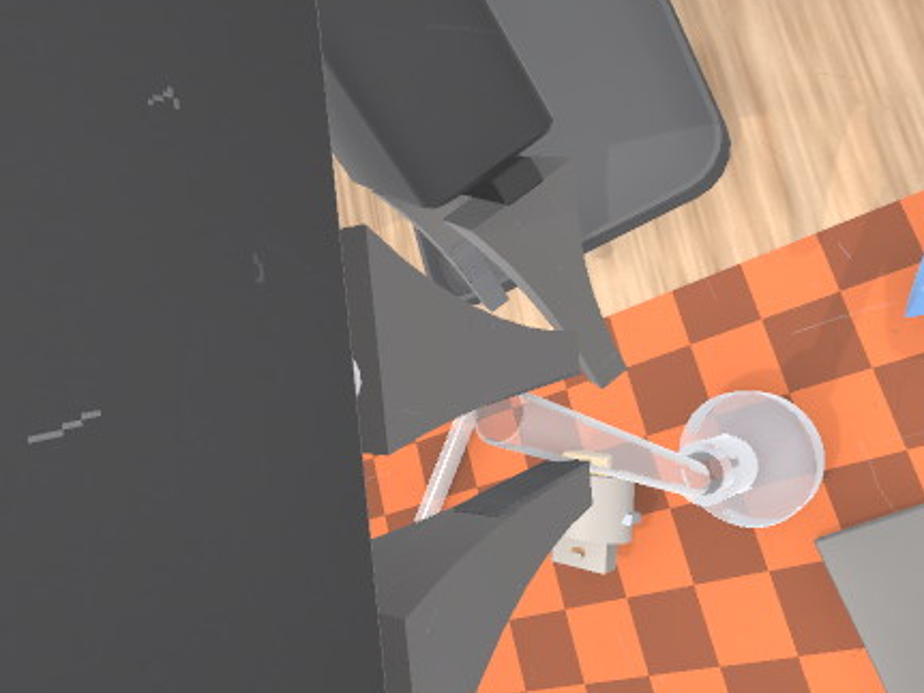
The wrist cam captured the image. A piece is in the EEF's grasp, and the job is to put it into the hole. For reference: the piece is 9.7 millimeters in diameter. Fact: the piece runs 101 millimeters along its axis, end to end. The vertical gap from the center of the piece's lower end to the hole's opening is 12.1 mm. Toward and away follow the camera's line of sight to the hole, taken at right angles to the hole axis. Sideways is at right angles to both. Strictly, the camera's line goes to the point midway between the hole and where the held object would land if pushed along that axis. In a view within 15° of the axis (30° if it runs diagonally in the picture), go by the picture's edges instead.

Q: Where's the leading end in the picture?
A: (692, 478)
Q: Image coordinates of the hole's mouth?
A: (701, 473)
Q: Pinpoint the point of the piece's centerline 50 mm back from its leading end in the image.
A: (622, 455)
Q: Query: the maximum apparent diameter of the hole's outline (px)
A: 46 px
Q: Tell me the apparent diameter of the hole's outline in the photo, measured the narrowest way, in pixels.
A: 41 px
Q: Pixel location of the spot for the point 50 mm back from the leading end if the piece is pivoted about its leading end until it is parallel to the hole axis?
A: (621, 503)
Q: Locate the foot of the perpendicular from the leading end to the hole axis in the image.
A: (689, 477)
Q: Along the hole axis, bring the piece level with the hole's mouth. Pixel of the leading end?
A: (705, 474)
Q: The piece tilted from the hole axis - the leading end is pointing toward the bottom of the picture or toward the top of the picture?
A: Down
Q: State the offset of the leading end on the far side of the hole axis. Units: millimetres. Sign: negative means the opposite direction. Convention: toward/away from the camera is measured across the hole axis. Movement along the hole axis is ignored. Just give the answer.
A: -1
